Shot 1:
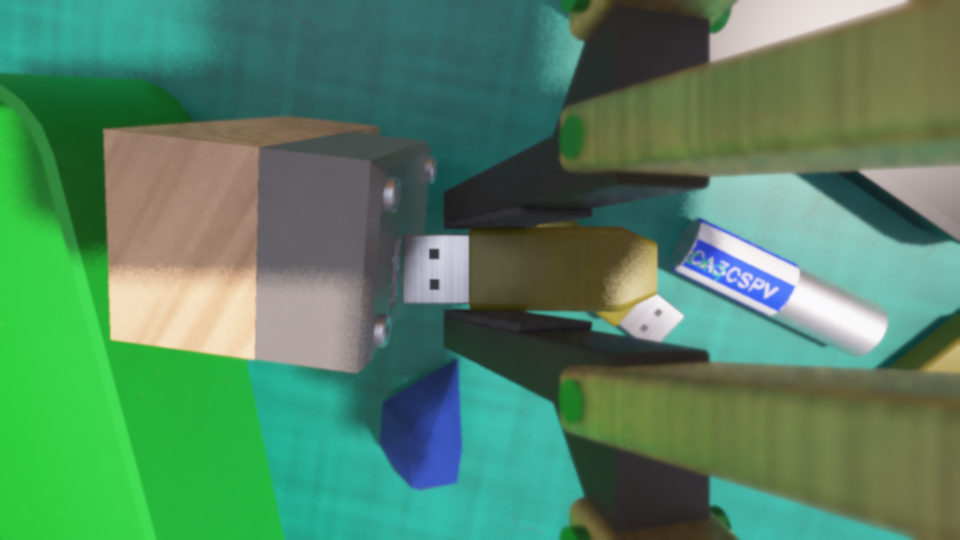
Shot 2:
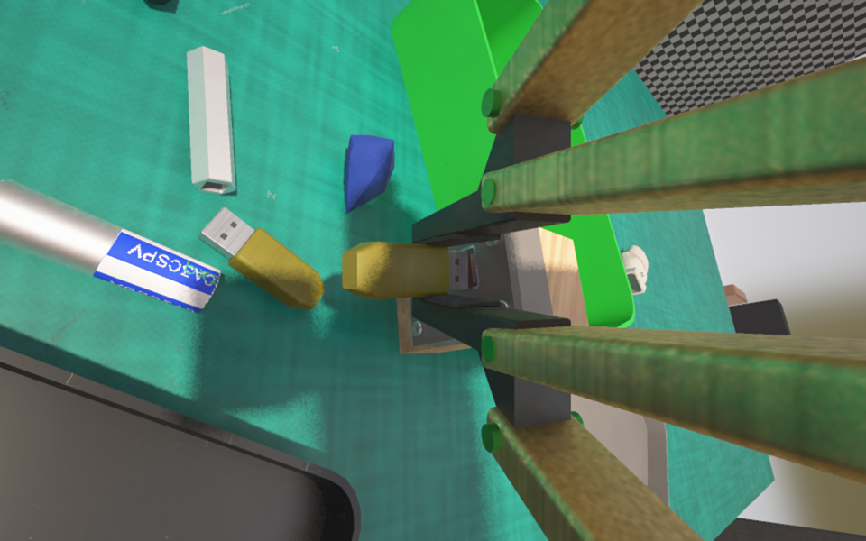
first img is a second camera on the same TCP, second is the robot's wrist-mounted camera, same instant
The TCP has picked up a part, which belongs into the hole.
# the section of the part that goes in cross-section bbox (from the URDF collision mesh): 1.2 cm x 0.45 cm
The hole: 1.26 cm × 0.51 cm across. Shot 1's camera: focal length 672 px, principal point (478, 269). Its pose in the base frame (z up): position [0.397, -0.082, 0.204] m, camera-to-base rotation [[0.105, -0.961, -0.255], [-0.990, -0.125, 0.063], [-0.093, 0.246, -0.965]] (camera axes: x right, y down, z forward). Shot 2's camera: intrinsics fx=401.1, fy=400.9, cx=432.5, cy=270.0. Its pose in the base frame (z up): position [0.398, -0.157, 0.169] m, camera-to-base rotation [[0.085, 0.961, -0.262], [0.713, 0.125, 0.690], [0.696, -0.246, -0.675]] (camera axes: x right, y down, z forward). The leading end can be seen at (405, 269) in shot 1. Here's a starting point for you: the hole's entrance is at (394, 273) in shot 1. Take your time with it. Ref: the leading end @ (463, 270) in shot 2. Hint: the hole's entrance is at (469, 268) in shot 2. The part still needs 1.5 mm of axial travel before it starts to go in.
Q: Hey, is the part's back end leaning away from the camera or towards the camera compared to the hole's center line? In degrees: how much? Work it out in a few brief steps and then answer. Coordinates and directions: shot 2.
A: If it were straight, the part would be seen about 42° from end-on
It's seen about 39° from end-on
Its back end leans 42 - 39 = 3° towards the camera, so its leading end points away from the camera
Answer: towards, 3°
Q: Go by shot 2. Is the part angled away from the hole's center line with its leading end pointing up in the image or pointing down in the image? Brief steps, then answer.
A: Leading end at (463, 270)
30 mm back along its center line: (391, 270)
If it were straight, that would be at (389, 256)
The difference has a component of 13.1 px down in the image
At about 3.75 px/mm, that's 13.1 / 3.75 = 3.5 mm
Its back end leans asin(3.5 / 30) = 7° that way, so its leading end points up in the image
Answer: up
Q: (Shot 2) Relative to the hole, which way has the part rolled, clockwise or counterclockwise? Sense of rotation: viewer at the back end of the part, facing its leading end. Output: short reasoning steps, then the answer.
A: Across its leading end, its midline runs from (463, 251) to (463, 289)
Matched to the hole, that would run from (459, 252) to (466, 288)
So it's rolled about 14° clockwise
Answer: clockwise
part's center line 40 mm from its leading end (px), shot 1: (633, 269)
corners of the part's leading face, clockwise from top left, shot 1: (402, 234), (407, 236), (407, 302), (402, 303)
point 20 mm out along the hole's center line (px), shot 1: (507, 287)
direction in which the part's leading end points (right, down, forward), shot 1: [-0.99, 0.00, 0.11]
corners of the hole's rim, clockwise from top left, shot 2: (461, 251), (473, 247), (477, 285), (465, 289)
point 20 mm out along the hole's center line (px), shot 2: (423, 259)
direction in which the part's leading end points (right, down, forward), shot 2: [0.68, 0.00, 0.73]
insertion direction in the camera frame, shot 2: [0.71, 0.13, 0.69]
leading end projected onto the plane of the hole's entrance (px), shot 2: (466, 271)
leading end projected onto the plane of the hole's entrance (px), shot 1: (396, 268)
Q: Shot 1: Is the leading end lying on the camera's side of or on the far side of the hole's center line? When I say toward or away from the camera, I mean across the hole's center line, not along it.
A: far side
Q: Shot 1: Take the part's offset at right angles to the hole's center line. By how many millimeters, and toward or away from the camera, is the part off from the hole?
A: 1.3 mm away from the camera.
